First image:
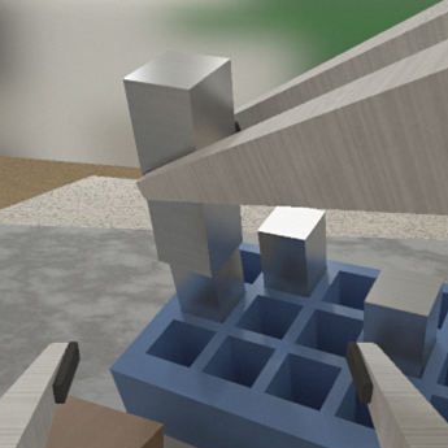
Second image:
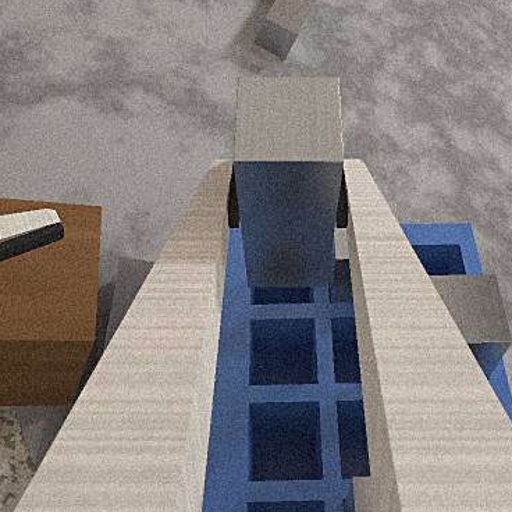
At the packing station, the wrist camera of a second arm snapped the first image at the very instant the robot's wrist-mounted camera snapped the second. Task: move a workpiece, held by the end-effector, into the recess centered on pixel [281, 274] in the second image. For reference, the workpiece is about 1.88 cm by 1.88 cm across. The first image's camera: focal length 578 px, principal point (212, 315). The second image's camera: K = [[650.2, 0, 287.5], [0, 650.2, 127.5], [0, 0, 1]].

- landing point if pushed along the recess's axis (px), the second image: (287, 325)
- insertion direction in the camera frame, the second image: [0.00, 0.64, 0.77]
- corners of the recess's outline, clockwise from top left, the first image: (173, 319), (217, 331), (189, 368), (144, 353)

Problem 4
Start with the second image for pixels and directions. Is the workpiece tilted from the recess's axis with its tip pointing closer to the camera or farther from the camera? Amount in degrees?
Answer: 4 degrees farther

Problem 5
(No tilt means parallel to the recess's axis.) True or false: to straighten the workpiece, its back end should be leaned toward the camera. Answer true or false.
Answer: false

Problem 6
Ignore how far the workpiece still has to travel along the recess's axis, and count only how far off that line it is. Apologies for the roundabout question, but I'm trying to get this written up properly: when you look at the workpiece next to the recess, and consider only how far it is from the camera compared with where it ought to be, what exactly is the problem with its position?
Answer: It's too close to the camera

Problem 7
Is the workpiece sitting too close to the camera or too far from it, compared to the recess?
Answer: Too close
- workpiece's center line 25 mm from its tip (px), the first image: (191, 179)
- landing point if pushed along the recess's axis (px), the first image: (221, 351)
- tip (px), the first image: (201, 251)

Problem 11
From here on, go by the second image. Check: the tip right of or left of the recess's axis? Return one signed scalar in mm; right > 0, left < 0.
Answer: 2
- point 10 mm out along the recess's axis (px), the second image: (281, 259)
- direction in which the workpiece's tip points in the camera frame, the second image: [0.00, 0.59, 0.81]
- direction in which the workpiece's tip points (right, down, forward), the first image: [0.09, 0.72, 0.69]
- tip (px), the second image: (287, 251)

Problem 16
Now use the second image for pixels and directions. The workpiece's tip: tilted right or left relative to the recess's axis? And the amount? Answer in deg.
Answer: 0 degrees
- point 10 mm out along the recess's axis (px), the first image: (175, 322)
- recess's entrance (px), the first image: (181, 342)
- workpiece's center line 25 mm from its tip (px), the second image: (287, 201)
